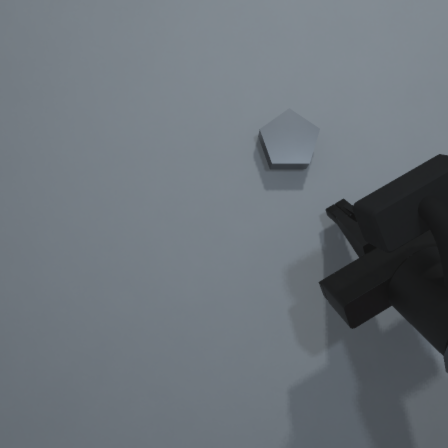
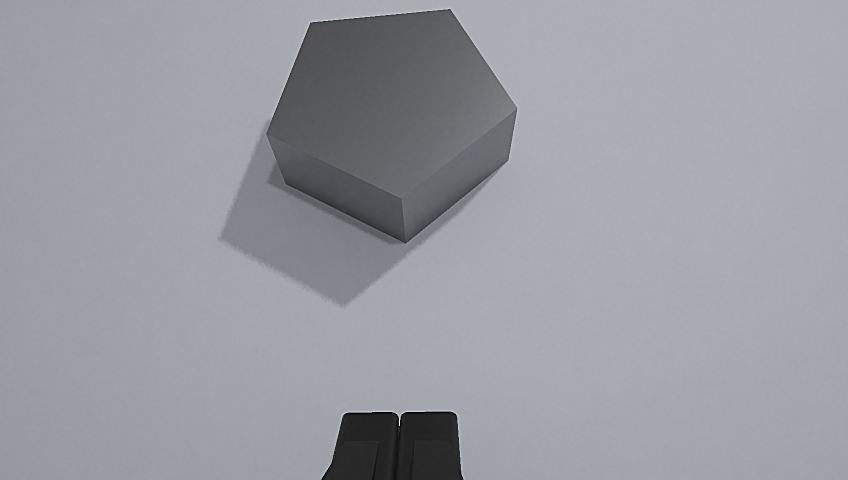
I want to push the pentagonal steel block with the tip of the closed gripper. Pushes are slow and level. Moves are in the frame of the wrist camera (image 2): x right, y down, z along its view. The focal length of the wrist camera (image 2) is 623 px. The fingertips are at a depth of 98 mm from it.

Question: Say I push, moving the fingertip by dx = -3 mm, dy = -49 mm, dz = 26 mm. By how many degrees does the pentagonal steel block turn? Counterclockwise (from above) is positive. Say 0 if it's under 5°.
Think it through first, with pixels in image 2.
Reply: The push goes from (400, 432) to (390, 145).
In image 2, it goes mostly up.
The center of mass is at (391, 117). Projected to the push's height, it's at (390, 104).
The push's line passes through the center of mass.
Pushing up, through the center of mass, slides it with almost no turn.
Answer: 0

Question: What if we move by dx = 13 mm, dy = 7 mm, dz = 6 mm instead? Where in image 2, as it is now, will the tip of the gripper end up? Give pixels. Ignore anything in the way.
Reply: (480, 460)

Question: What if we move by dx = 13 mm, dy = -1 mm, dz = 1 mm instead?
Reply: (480, 425)
